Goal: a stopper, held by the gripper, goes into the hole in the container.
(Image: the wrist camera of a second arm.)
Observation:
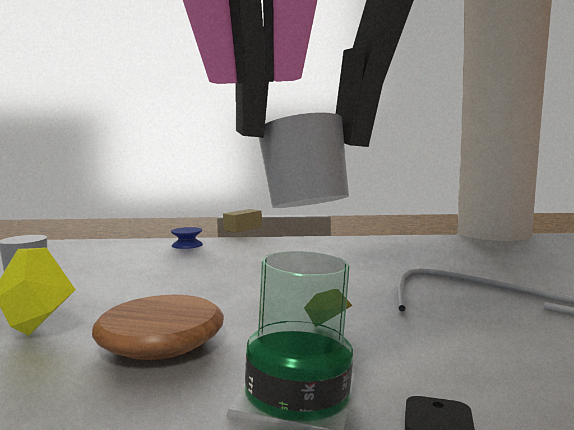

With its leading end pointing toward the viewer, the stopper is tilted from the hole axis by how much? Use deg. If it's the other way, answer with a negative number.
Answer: 13
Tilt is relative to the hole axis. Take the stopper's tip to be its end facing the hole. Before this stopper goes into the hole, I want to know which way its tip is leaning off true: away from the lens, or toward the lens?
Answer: Toward the lens
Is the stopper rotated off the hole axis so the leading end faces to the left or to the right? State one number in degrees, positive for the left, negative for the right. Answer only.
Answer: -12
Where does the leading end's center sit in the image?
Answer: (310, 202)
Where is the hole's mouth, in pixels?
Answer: (305, 261)
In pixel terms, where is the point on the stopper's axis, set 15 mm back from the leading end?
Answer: (304, 162)
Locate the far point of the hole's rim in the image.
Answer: (306, 251)
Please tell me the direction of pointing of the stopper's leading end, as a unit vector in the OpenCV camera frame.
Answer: [0.14, 0.99, -0.06]
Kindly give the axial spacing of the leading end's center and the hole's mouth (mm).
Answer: 23 mm
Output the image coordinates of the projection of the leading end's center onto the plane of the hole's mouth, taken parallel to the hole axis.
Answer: (306, 262)
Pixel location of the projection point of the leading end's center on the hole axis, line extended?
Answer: (309, 201)
